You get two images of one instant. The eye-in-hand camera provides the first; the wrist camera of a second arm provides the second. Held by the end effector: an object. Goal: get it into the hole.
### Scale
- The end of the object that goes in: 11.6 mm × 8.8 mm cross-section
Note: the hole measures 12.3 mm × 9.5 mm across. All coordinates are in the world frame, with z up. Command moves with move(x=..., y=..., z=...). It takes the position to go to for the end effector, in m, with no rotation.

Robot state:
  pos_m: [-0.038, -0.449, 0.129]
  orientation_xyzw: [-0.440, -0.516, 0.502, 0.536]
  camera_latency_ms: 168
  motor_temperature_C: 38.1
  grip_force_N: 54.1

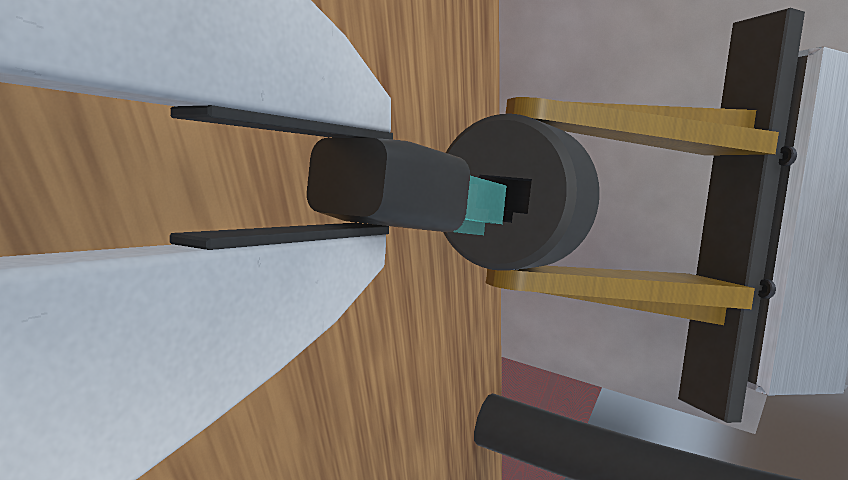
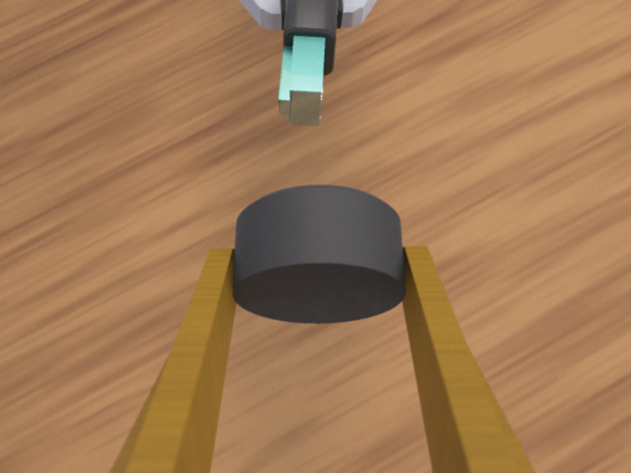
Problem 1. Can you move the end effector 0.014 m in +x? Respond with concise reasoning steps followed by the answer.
Now at [-0.038, -0.449, 0.129]
Move by [0.014, 0.000, 0.000]
x: -0.038 + 0.014 = -0.024
y: -0.449 + 0.000 = -0.449
z: 0.129 + 0.000 = 0.129
=> move(x=-0.024, y=-0.449, z=0.129)
